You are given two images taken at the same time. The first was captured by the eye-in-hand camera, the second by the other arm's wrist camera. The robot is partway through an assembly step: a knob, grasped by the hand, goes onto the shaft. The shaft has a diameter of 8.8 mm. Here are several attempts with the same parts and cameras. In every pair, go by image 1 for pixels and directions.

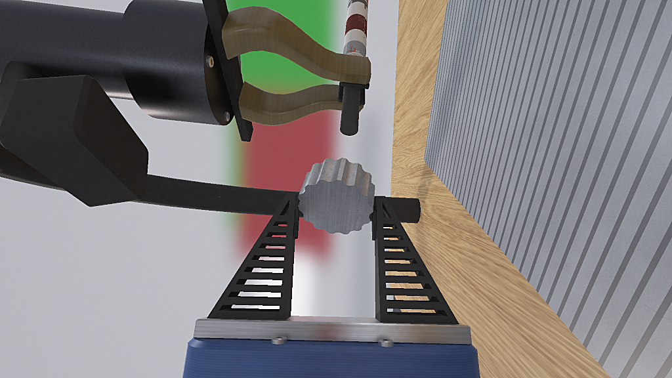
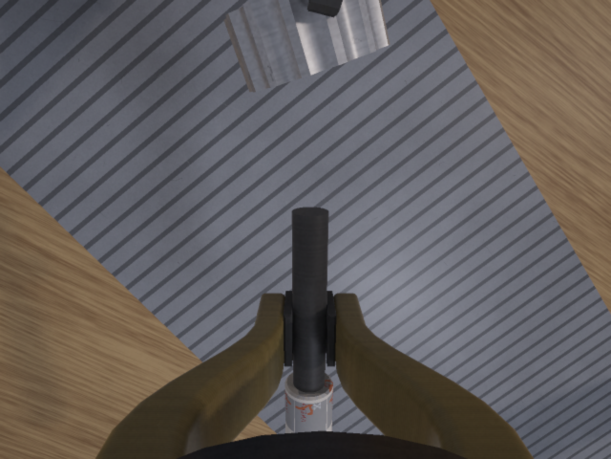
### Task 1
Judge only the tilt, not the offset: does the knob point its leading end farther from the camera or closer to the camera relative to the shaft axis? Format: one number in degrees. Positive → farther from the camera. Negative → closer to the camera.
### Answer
18.6
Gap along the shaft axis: 31.1 mm

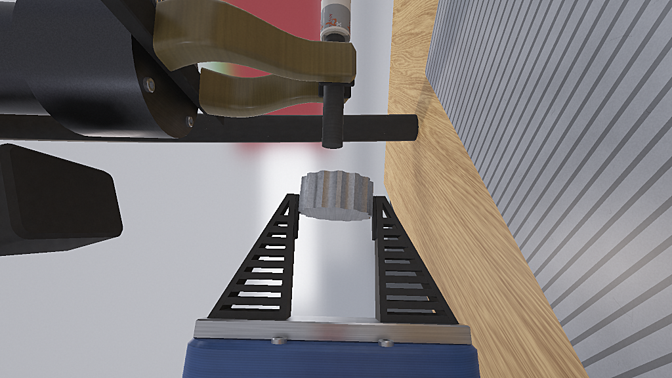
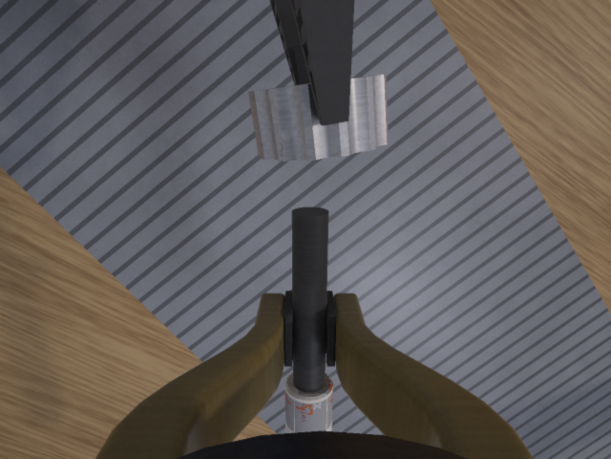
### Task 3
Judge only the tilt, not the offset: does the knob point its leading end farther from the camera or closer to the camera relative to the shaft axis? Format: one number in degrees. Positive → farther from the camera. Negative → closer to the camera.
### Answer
7.1
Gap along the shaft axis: 14.6 mm

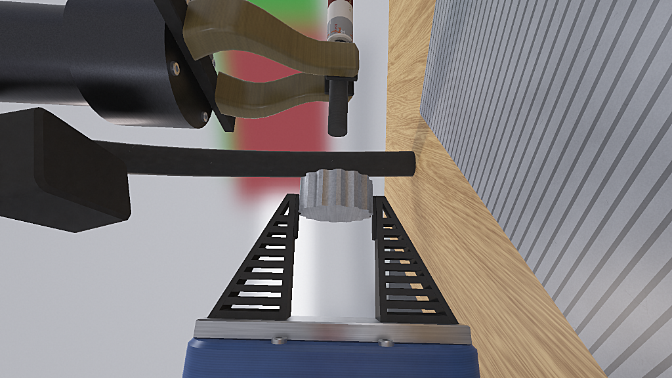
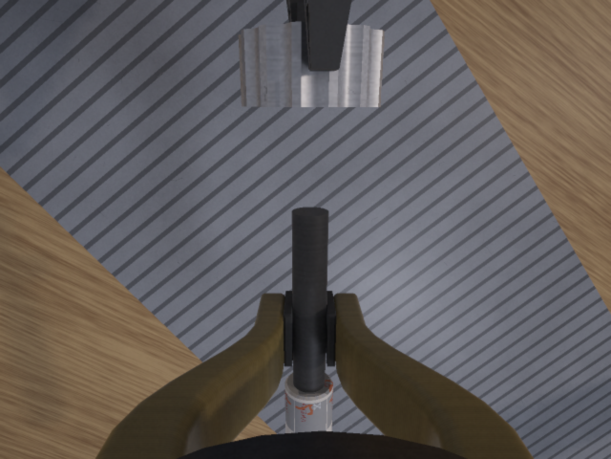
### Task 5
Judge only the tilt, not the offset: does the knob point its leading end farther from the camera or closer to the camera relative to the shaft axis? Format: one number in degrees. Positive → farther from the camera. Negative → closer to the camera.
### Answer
0.0
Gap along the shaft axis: 23.5 mm

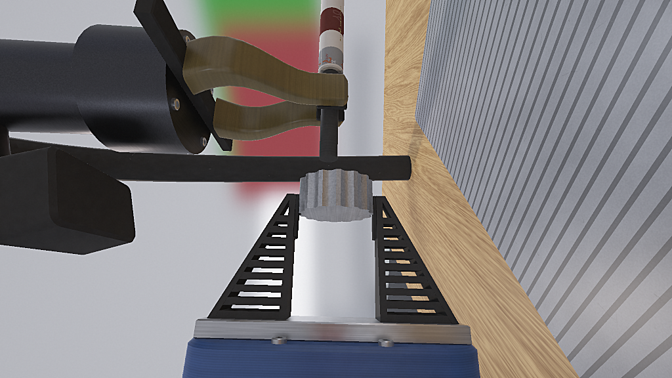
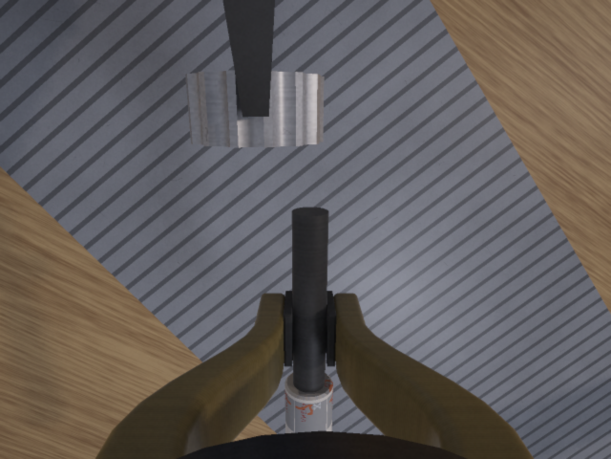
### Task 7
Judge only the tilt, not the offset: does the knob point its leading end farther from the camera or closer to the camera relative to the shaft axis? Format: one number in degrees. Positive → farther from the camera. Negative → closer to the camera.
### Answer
0.0
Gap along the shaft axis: 15.8 mm

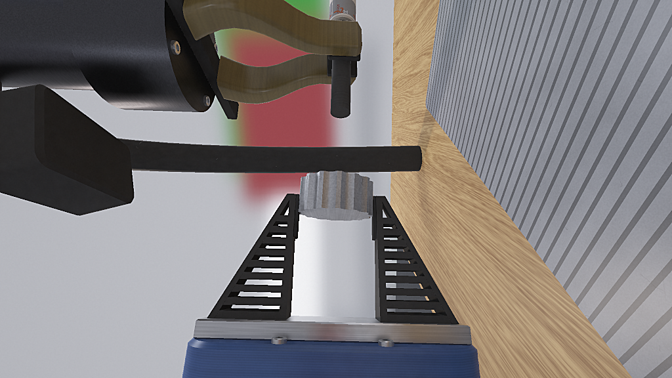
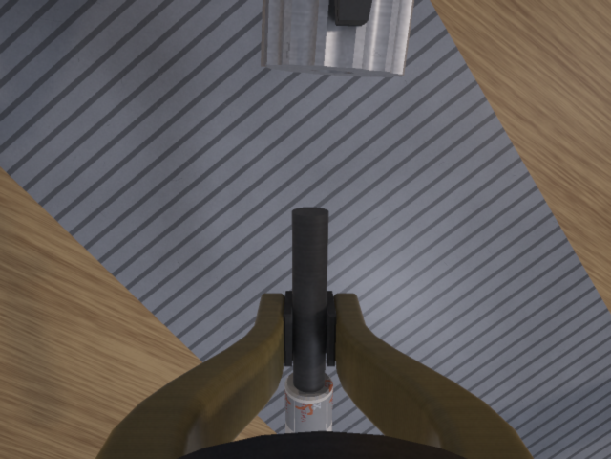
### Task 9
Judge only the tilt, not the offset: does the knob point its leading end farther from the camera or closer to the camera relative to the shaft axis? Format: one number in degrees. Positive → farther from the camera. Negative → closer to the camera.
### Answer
-3.5
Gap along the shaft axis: 30.5 mm

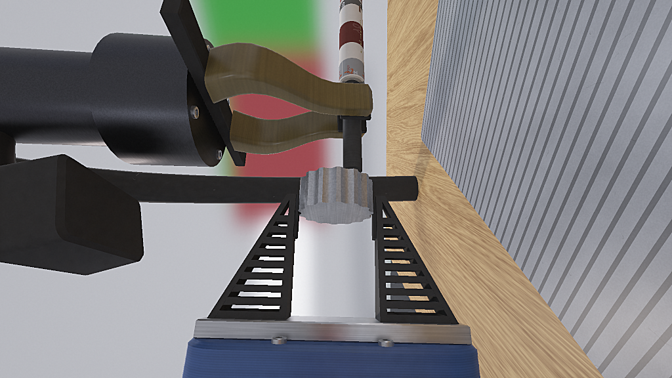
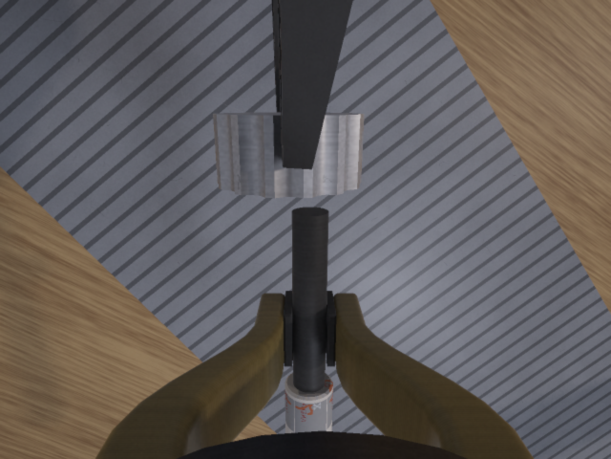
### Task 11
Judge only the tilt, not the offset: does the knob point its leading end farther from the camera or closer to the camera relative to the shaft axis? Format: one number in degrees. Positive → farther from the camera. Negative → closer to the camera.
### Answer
0.0
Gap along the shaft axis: 8.2 mm
